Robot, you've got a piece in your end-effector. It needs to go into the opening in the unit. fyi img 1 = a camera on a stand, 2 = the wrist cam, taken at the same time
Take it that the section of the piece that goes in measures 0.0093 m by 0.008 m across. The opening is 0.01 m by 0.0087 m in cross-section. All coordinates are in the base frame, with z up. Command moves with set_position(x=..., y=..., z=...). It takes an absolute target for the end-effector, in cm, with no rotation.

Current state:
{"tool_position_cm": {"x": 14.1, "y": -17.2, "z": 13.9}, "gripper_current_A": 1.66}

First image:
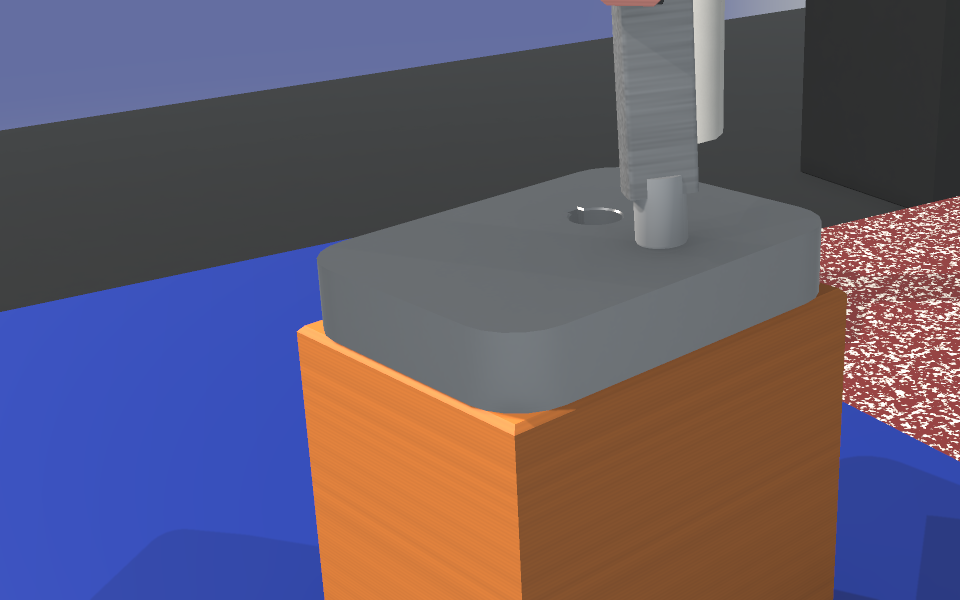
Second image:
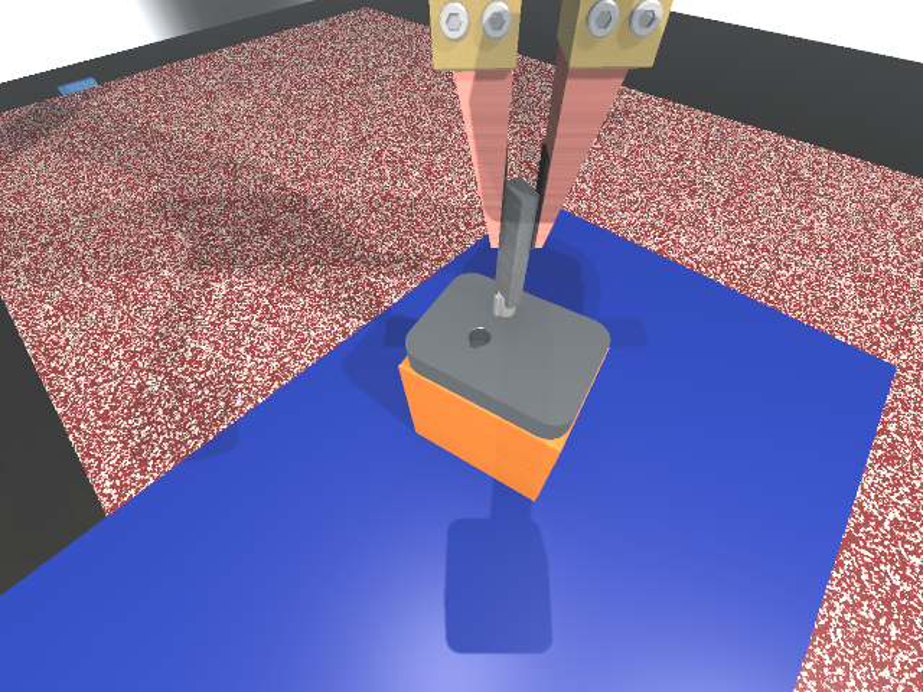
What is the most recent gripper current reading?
1.66 A

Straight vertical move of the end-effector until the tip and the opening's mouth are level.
set_position(x=14.1, y=-17.2, z=13.9)

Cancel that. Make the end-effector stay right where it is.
set_position(x=14.1, y=-17.2, z=13.9)
